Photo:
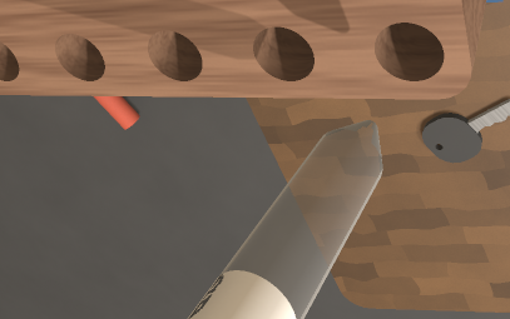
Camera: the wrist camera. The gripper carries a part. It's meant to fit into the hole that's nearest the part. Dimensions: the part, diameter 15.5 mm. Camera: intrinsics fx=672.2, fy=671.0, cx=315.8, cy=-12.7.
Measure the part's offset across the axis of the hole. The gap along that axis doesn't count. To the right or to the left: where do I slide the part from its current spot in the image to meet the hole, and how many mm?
To the right, 2.7 mm

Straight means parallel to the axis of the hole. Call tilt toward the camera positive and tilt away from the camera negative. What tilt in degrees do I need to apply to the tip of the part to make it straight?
+6°

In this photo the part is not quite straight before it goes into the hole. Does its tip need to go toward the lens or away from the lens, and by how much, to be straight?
Toward the lens, 6°

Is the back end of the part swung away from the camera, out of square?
No

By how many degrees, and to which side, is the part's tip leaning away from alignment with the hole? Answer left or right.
7 degrees, right

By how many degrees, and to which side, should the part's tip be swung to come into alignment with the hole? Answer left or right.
7 degrees, left

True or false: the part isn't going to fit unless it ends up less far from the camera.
True

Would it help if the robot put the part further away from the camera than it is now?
No

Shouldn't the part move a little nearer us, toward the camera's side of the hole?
Yes
